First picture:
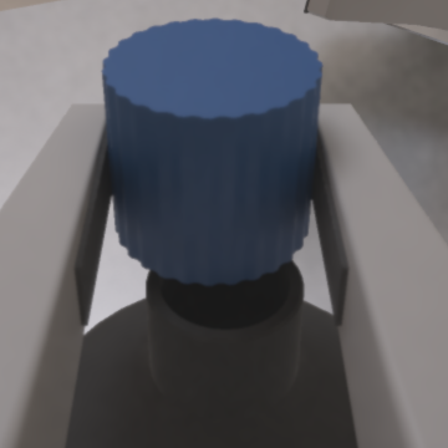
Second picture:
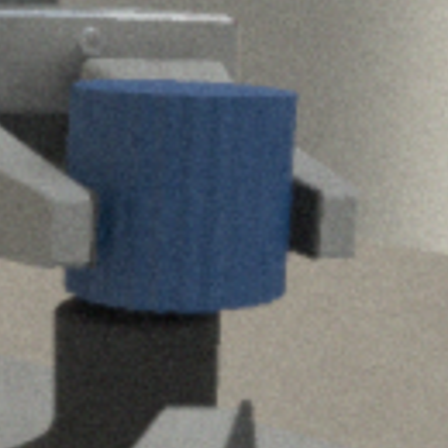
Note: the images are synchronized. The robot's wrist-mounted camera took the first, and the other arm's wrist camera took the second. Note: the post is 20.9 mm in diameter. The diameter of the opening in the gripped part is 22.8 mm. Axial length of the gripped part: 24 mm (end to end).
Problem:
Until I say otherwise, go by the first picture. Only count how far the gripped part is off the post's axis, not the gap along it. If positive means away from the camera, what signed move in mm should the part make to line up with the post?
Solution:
-8.3 mm
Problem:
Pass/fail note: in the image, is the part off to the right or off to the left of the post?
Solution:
Off to the left
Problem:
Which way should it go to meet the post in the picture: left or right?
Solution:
Right
